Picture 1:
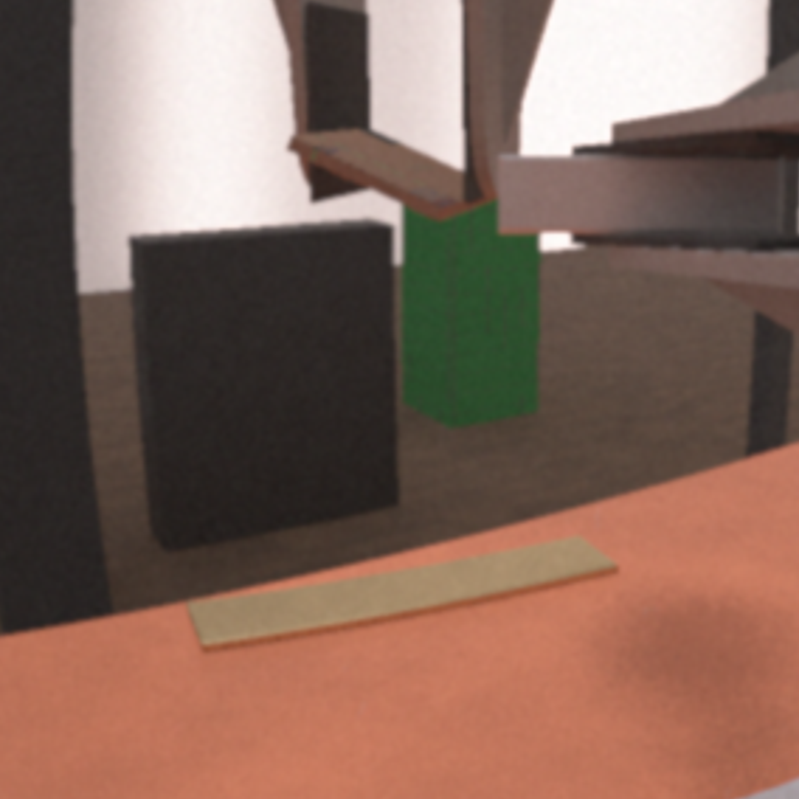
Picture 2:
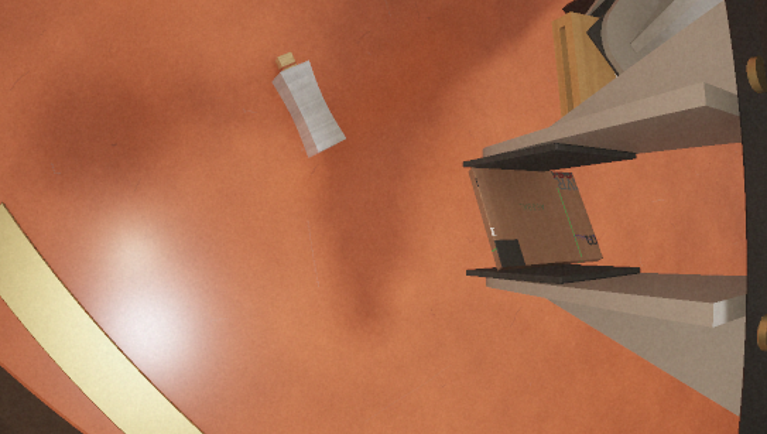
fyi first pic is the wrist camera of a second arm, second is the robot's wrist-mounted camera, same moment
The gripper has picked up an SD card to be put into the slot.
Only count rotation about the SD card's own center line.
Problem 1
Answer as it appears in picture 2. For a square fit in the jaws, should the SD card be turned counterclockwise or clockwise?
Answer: clockwise

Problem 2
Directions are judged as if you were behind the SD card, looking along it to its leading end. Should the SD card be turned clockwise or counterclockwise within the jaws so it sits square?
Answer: clockwise
